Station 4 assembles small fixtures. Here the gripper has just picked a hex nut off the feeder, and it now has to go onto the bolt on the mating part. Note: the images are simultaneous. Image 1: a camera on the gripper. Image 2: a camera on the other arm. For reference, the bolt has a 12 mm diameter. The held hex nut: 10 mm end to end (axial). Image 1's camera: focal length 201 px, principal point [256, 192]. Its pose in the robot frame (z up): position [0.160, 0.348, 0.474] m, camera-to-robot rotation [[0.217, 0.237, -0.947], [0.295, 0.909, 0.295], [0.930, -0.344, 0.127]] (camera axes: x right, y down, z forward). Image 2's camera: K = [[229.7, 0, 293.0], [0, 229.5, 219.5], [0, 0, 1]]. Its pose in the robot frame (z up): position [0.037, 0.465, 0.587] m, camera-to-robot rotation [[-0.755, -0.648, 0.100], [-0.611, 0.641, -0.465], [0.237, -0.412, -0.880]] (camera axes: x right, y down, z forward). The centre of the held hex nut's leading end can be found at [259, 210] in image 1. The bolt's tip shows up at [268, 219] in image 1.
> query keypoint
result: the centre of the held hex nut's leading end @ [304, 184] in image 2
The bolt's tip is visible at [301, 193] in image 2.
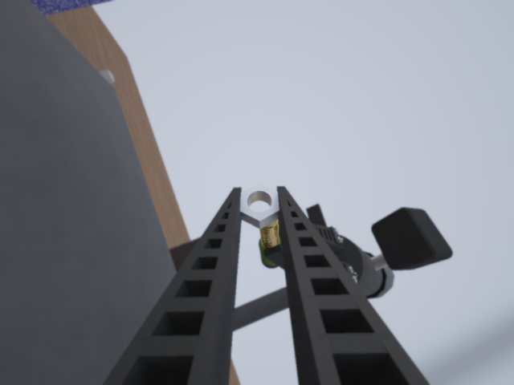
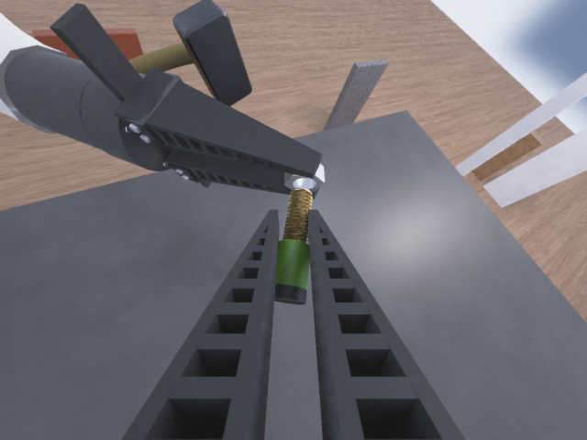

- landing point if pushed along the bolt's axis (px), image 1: [260, 219]
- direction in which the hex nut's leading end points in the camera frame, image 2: [0.01, 0.93, -0.36]
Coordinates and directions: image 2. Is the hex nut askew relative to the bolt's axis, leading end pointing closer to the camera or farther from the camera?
farther
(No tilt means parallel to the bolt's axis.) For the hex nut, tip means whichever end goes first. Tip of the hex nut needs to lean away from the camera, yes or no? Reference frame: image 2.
No
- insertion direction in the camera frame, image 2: [-0.14, 0.90, -0.41]
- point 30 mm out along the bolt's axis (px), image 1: [264, 183]
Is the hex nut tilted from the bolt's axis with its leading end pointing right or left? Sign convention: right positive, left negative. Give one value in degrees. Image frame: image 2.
9
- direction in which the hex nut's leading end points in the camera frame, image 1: [0.02, 0.56, 0.83]
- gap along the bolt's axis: 9 mm
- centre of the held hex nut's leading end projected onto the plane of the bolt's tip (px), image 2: [302, 197]
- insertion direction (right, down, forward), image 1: [0.09, 0.67, 0.74]
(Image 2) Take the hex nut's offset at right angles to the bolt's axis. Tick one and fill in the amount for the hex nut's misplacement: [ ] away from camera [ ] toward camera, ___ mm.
Away from camera, 4 mm
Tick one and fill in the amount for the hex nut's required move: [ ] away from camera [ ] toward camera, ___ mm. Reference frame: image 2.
Toward camera, 4 mm
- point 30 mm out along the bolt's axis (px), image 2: [308, 148]
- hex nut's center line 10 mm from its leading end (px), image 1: [259, 201]
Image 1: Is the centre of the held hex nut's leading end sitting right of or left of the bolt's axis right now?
left
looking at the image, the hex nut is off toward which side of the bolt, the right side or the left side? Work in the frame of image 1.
the left side
